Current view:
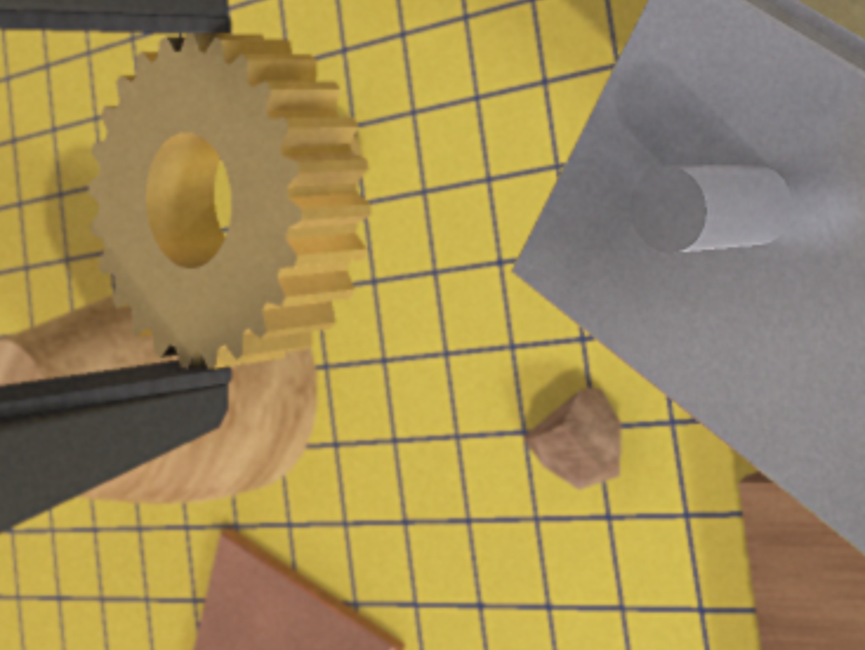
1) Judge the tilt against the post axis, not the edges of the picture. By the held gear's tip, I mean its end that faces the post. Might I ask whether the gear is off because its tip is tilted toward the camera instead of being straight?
Yes

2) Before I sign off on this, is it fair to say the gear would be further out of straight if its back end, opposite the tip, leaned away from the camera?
Yes

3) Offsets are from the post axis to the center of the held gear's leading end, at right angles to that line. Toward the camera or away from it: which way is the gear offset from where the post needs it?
Away

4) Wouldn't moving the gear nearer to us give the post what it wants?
Yes

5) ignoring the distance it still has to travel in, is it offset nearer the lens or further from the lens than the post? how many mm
further from the lens, 5.6 mm

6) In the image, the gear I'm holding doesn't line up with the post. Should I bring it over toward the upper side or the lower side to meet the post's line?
lower

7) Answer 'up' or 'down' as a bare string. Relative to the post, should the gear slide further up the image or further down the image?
down
